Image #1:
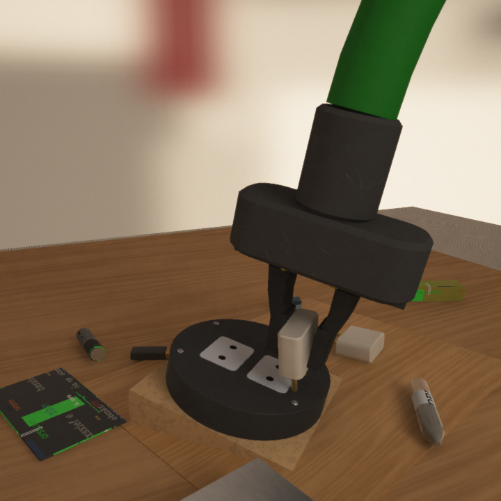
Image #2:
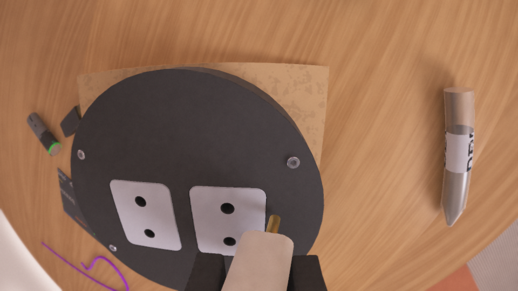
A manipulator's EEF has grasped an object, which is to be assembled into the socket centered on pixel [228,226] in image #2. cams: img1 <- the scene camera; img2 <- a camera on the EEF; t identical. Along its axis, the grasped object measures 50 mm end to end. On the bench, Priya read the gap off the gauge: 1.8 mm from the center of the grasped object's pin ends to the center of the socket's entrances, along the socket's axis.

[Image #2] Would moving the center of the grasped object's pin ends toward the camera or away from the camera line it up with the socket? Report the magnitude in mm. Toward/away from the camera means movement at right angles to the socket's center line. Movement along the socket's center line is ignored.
toward, 0.7 mm

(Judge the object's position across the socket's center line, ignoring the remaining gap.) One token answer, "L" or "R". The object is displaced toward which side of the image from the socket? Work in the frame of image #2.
R

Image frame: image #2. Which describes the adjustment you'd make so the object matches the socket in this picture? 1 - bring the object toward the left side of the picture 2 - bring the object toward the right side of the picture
1

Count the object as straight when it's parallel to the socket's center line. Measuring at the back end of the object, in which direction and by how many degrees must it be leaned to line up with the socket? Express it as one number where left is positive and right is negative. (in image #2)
-11°

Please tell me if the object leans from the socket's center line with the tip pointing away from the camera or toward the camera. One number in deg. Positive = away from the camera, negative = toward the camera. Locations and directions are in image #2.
-8

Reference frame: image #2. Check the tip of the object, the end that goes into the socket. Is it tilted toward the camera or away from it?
Toward the camera
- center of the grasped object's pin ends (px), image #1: (299, 382)
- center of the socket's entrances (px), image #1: (274, 372)
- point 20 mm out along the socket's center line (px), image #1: (280, 349)
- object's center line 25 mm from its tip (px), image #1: (298, 353)
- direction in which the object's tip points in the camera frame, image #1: [0.04, 0.92, 0.38]
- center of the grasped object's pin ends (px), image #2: (274, 232)
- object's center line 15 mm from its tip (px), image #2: (267, 260)
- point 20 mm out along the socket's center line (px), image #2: (222, 259)
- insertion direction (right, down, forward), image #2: [0.01, -0.35, 0.94]
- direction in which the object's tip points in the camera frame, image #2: [0.22, -0.46, 0.86]
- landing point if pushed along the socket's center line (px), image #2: (274, 230)
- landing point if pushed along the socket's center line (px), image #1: (298, 384)

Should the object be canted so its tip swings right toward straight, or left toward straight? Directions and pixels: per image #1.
Left
